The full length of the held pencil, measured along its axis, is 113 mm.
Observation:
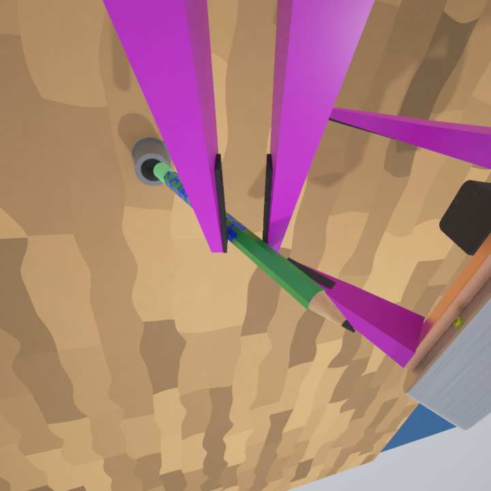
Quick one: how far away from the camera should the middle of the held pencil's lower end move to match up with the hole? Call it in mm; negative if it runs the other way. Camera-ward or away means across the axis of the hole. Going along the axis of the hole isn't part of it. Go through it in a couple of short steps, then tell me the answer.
Leading end at [160, 169], hole at [153, 170]
Gap along the axis ≈ 22.2 mm
Pushed straight in, it lands at [158, 155]
Its miss has a component of 15.2 px nearer to the camera
Scale that way ≈ 1.81 px/mm
Offset = 15.2 / 1.81 = 8.4 mm
So: 8.4
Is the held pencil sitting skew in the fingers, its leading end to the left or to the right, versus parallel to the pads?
Left
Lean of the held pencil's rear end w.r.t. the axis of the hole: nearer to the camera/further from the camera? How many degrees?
3° further
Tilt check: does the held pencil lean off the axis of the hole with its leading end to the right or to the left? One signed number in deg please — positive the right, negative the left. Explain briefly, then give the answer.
Leading end at [160, 169]
50 mm back along its center line: [217, 216]
If it were straight, that would be at [166, 219]
The difference has a component of 51.4 px to the right
At about 2.78 px/mm, that's 51.4 / 2.78 = 18.5 mm
Its rear end leans asin(18.5 / 50) = 22° that way, so its leading end points to the left
So: -22
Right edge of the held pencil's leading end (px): [165, 168]
